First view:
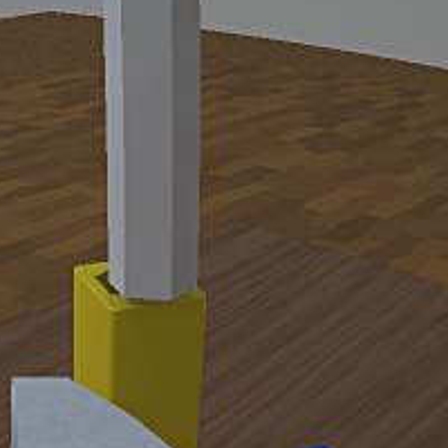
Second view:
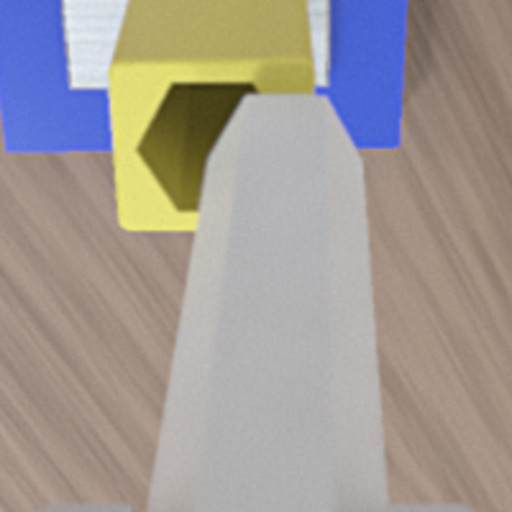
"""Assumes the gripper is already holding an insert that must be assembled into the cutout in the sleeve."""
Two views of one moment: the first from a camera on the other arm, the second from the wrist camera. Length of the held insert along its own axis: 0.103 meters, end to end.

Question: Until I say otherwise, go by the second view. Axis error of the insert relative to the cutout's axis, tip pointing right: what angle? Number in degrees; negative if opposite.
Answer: +2.1
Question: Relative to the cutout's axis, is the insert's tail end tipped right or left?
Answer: left
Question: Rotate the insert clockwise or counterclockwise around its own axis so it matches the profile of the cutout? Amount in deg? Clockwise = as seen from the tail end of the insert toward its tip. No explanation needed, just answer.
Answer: counterclockwise, 0.7 deg
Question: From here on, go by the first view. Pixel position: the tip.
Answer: (152, 289)
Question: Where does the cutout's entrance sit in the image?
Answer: (138, 279)
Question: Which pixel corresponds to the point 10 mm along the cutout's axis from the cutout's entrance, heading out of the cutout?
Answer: (139, 233)
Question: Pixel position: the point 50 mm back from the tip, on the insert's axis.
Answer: (151, 31)
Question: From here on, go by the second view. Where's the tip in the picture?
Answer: (285, 155)
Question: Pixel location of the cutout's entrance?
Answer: (213, 148)
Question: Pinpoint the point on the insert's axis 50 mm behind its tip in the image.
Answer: (273, 387)
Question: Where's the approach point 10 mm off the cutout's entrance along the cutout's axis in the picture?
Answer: (211, 183)
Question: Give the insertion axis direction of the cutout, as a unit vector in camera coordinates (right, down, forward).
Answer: [0.00, -0.54, 0.84]
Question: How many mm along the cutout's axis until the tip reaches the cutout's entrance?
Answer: 1.3 mm
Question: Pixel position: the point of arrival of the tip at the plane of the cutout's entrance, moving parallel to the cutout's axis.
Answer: (285, 150)
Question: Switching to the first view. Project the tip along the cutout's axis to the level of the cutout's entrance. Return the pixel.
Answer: (152, 295)
